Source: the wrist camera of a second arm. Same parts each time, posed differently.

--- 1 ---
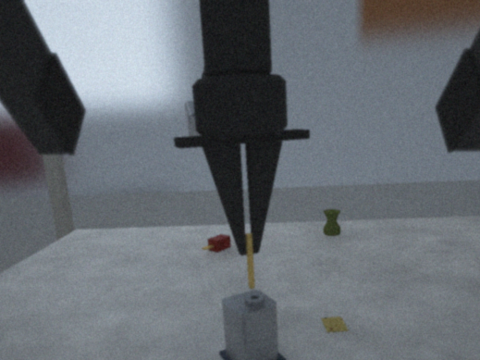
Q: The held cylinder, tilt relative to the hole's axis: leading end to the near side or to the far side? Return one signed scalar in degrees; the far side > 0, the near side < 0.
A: 0
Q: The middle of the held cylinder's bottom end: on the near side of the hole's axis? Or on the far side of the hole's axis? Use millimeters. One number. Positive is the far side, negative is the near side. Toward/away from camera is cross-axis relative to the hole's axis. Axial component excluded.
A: +1.6
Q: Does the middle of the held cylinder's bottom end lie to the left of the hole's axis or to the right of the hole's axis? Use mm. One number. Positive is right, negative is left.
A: -1.6
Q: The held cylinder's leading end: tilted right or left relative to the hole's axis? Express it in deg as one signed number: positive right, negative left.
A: 0

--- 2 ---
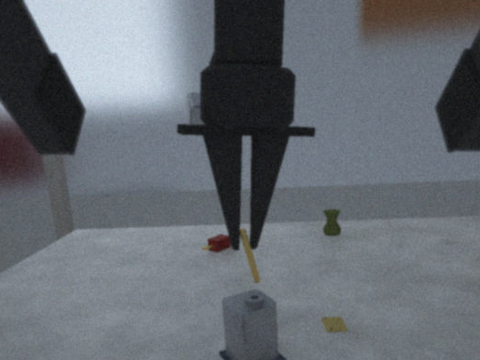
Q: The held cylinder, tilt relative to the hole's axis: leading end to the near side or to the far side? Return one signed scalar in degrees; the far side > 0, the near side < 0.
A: +2
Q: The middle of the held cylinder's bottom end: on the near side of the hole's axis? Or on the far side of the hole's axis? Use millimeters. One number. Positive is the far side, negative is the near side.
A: -1.0
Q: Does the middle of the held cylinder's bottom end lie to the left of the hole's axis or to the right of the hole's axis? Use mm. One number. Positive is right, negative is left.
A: +2.9
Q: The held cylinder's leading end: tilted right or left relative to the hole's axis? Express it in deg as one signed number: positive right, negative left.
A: +12

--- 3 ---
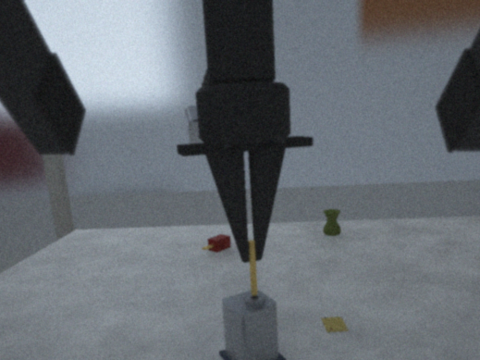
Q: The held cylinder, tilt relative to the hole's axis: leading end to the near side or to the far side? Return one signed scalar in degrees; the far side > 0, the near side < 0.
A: 0
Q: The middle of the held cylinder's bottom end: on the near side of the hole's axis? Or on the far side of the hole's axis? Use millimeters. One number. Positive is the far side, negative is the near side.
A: 0.0
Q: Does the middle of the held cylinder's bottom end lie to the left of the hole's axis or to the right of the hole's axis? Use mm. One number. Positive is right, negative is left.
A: 0.0
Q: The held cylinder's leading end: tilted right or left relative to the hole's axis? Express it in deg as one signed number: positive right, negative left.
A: 0

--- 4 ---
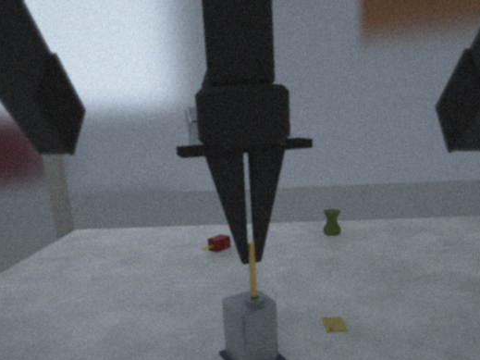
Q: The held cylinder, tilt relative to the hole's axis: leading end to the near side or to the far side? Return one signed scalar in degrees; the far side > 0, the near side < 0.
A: 0
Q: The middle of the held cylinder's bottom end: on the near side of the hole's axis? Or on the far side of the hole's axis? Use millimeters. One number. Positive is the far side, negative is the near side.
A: -0.5
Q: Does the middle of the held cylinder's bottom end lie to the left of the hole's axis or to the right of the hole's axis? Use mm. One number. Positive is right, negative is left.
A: -0.4
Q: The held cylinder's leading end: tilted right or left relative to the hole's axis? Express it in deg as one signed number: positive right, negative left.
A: 0

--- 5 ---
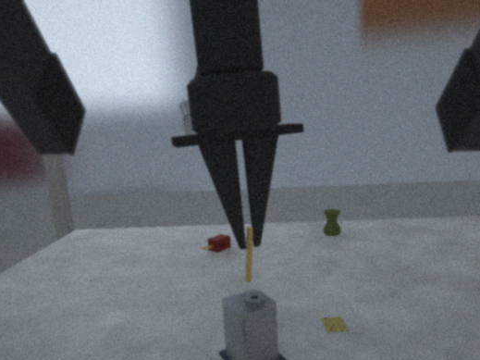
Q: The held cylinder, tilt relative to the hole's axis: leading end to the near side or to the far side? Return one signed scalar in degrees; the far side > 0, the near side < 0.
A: -1
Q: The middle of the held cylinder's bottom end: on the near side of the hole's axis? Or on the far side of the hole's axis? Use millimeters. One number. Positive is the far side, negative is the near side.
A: +9.0
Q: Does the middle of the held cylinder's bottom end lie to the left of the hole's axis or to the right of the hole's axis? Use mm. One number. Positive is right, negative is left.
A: -4.0
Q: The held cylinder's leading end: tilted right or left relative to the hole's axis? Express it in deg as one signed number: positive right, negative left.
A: -5

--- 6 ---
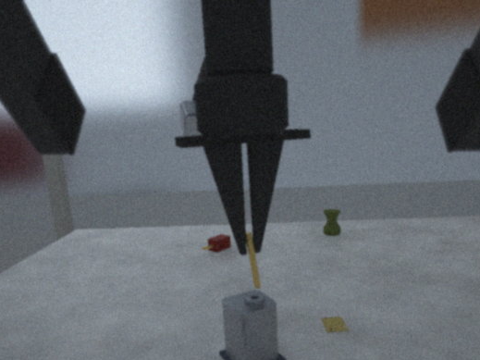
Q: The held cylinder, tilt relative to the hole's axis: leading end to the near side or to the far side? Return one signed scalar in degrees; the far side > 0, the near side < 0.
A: -4
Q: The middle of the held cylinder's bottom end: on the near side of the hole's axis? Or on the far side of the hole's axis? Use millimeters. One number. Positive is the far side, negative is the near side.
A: +0.7
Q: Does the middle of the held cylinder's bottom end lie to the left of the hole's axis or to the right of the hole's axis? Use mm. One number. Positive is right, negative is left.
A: +2.7
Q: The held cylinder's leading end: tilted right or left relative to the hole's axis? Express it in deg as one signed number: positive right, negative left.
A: +7

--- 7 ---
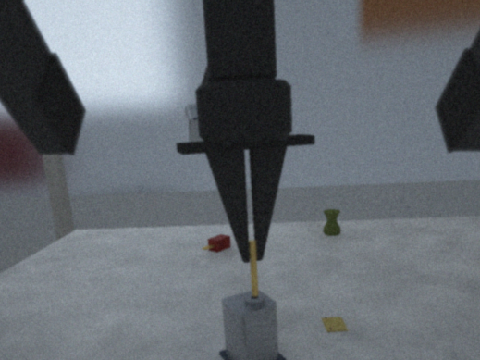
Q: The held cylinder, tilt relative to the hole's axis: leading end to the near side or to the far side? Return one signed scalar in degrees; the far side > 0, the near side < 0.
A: 0
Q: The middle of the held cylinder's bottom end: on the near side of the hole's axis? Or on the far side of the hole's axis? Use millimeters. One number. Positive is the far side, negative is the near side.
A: -4.3
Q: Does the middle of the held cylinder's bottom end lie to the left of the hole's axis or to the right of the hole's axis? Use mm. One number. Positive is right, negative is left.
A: +0.5
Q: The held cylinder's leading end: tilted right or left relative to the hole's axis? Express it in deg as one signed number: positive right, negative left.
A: 0

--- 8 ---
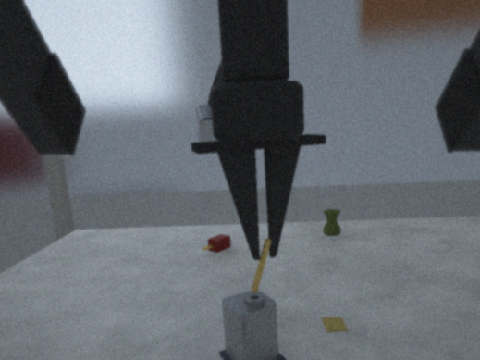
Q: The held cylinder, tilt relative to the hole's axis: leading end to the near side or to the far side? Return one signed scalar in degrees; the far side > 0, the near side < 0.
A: -1
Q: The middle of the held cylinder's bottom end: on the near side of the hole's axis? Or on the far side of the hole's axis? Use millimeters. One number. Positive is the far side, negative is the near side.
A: +1.2
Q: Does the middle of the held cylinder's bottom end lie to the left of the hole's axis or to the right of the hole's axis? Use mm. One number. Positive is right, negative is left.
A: -0.5
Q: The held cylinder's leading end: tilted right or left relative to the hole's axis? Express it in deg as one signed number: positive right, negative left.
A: -18
